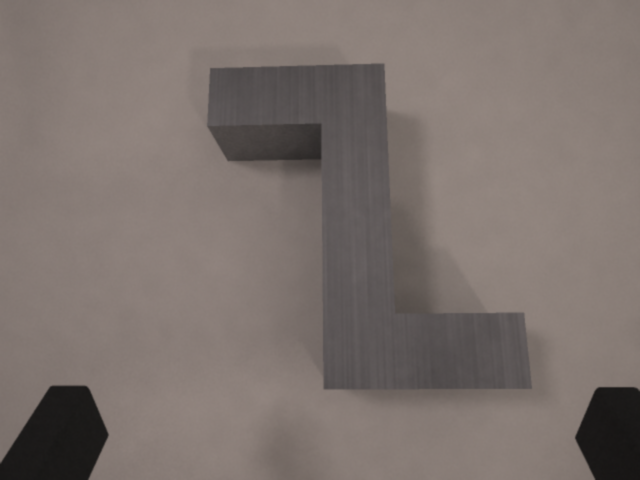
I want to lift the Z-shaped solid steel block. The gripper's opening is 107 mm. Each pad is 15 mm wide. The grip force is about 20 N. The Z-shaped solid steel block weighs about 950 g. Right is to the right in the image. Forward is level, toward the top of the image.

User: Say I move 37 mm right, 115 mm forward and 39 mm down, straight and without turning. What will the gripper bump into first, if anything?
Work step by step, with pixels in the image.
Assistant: Path of the gripper's tip: (337, 412) to (438, 55)
Height above the table: 64 mm to 24 mm
After 99 mm, a finger hits the Z-shaped solid steel block at (235, 125).
Answer: The Z-shaped solid steel block
